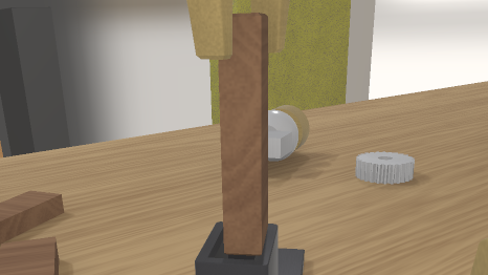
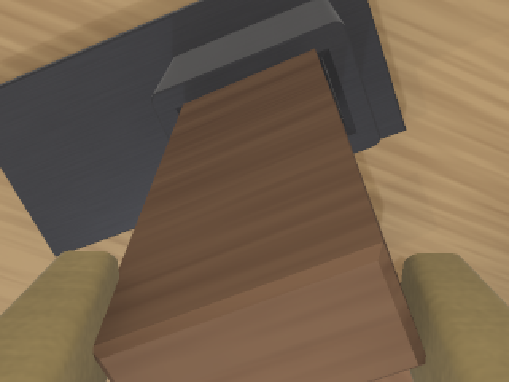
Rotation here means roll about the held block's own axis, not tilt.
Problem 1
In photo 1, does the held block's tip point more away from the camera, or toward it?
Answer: Away

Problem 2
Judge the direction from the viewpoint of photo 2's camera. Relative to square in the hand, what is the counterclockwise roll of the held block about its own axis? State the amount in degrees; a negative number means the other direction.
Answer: 23

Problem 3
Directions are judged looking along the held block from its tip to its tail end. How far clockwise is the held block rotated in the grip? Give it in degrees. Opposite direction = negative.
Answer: 23

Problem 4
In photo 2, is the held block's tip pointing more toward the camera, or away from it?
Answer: Away
